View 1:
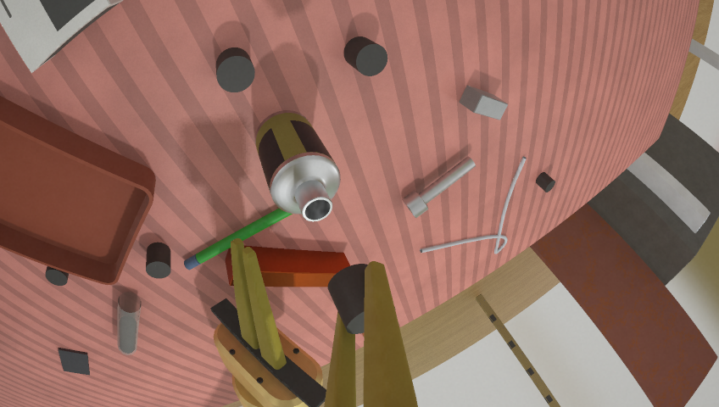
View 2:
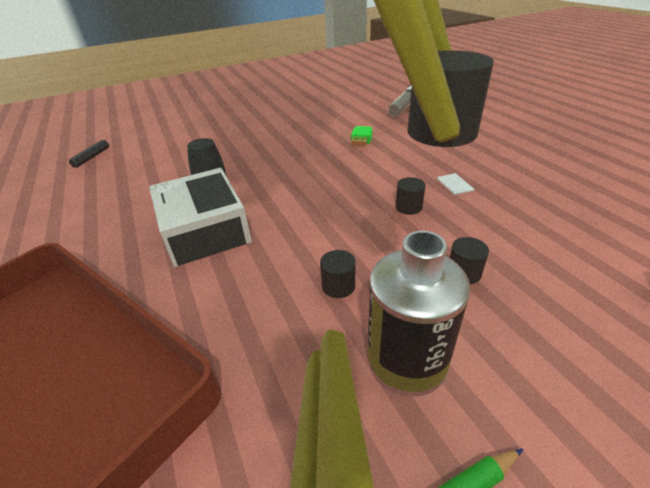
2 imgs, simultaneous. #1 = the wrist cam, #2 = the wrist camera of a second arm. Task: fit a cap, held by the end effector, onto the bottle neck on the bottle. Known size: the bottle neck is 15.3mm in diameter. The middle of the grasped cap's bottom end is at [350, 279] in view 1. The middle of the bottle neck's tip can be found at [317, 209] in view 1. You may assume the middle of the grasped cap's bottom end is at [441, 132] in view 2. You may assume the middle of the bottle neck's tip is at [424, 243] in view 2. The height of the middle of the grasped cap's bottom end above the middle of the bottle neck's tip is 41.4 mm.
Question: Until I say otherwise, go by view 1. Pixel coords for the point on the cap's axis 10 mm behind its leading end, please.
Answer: [361, 299]
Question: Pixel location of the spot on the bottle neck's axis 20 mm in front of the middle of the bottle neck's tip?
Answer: [332, 240]
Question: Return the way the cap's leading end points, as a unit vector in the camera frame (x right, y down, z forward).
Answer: [-0.40, -0.63, 0.66]
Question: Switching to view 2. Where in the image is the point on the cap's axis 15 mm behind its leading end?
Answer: [450, 77]
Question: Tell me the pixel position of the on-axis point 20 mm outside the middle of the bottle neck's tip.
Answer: [432, 195]
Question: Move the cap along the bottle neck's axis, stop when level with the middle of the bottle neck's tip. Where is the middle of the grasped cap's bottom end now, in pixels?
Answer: [424, 244]
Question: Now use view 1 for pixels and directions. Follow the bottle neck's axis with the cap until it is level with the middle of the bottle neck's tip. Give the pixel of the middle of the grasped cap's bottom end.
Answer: [317, 210]
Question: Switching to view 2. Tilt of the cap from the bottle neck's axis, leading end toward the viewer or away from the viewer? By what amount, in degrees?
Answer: 0 degrees
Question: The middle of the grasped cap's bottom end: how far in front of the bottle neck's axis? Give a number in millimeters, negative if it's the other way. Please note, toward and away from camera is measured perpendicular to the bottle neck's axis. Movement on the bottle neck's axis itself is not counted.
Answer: 0.5
